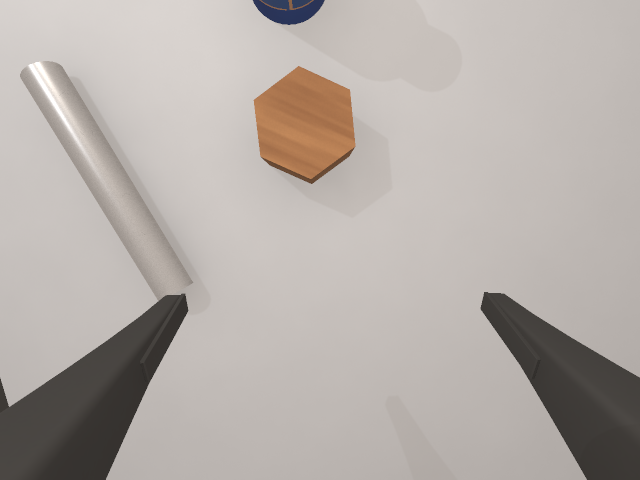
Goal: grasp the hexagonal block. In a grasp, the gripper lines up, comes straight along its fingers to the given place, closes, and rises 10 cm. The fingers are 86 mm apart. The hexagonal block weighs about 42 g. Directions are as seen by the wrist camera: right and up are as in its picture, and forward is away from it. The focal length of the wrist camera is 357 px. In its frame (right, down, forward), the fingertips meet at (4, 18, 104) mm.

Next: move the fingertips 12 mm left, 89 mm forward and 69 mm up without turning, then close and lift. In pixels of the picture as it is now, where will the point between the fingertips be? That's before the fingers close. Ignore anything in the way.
(306, 146)

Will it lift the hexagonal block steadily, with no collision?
Yes
